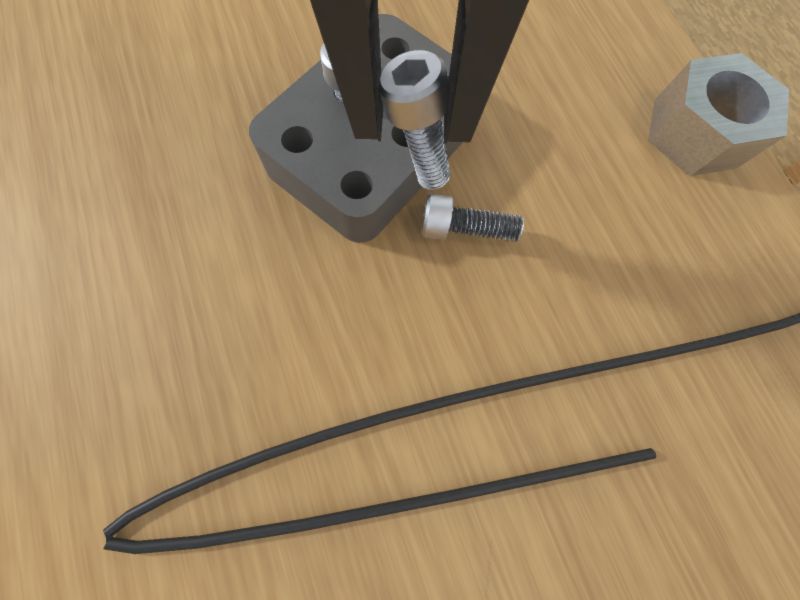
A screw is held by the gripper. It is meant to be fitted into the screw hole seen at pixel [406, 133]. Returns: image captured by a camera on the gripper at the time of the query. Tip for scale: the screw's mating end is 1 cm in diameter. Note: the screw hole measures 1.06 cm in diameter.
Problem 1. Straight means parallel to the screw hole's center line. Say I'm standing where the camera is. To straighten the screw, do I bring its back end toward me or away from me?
Toward
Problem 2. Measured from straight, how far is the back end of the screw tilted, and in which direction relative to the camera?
4°, away from the camera
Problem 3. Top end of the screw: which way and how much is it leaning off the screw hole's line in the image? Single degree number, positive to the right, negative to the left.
-18°
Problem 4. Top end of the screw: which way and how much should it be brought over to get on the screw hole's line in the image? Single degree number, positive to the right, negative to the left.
18°
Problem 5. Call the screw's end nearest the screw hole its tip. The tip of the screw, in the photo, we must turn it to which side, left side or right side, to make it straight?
left
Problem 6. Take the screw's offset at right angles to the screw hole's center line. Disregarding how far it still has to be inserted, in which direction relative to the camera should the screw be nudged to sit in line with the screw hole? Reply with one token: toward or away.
away
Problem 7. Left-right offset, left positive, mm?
-11.0 mm
